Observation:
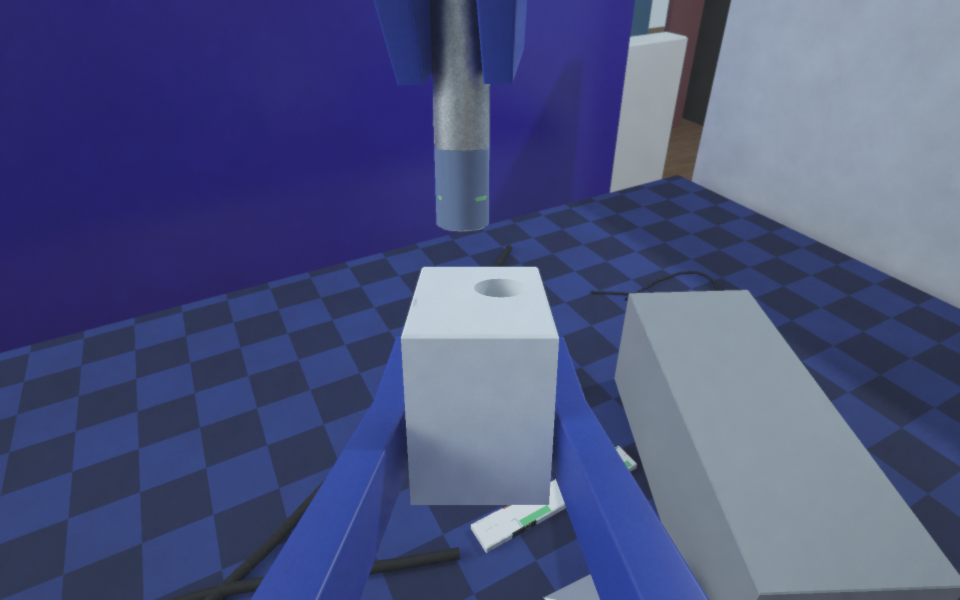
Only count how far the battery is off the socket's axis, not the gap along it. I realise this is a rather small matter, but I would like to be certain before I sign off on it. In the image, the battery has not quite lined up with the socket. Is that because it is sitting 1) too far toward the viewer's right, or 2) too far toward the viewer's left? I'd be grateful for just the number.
2

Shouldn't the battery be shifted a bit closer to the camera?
No

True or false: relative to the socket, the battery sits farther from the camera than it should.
False

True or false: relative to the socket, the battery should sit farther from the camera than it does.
True
